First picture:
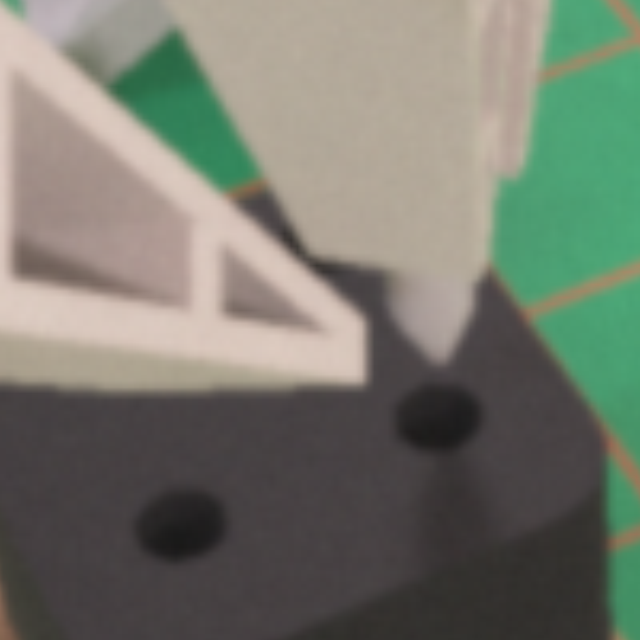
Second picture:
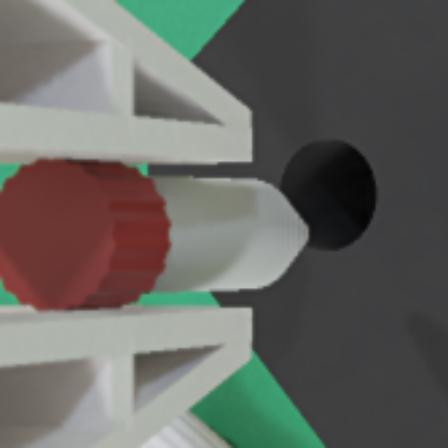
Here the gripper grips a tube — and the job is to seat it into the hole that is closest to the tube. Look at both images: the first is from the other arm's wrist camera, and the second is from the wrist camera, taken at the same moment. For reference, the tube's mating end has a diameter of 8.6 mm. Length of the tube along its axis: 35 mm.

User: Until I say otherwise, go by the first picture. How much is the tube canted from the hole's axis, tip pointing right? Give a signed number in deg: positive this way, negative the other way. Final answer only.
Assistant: 1
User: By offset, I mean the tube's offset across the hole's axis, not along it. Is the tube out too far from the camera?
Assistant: Yes
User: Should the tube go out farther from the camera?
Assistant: No
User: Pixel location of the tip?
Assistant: (438, 355)
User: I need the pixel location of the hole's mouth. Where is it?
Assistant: (438, 417)
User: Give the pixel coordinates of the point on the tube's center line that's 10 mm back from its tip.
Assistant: (429, 285)
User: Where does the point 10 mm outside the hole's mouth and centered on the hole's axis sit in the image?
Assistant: (431, 350)
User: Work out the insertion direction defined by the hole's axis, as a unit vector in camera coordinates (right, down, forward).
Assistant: [0.06, 0.62, 0.79]
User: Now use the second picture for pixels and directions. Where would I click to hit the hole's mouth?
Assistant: (327, 194)
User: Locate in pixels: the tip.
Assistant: (297, 233)
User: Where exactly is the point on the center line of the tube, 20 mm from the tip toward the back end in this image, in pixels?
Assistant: (165, 234)
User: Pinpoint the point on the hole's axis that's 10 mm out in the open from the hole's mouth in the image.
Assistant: (265, 193)
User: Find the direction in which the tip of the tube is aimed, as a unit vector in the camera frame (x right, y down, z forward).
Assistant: [0.47, 0.00, 0.88]
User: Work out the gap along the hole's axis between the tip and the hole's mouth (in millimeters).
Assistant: 5.8
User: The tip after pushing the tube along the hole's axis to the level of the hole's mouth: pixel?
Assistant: (332, 233)
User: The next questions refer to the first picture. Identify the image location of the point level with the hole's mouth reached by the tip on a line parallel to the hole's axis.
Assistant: (442, 393)
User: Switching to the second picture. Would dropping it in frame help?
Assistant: No
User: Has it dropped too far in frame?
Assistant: Yes
